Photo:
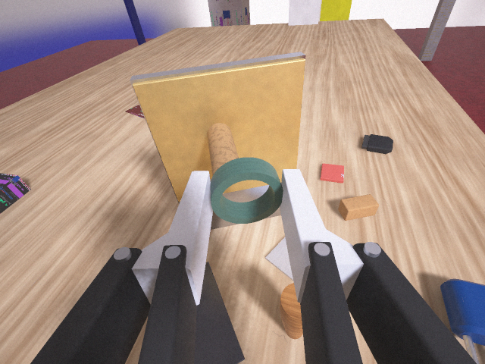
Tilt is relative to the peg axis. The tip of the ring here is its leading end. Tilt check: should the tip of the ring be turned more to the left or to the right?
left
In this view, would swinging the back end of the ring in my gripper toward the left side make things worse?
Yes
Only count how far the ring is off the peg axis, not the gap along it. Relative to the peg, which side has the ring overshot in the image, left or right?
Right
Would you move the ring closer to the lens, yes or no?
No
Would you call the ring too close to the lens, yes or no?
Yes
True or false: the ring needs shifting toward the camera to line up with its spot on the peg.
False
